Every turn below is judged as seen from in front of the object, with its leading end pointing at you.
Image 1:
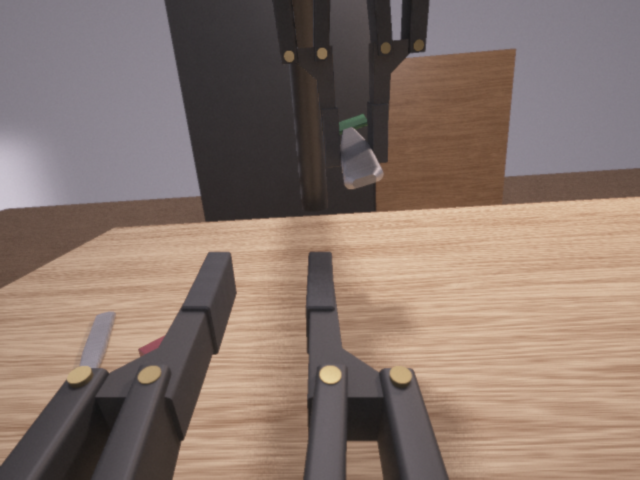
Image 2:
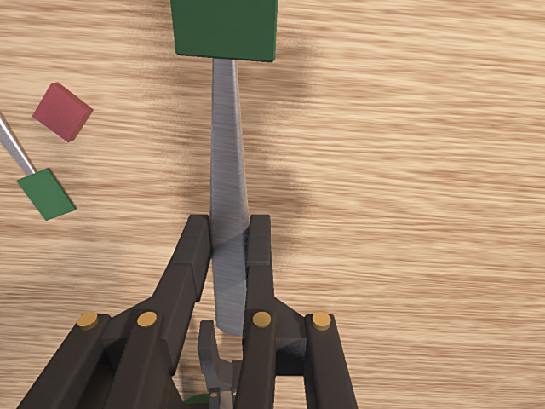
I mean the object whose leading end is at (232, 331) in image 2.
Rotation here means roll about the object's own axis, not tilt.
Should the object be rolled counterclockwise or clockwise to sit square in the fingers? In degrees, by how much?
Clockwise, 14 degrees
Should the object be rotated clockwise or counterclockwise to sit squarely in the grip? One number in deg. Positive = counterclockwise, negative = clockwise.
-14
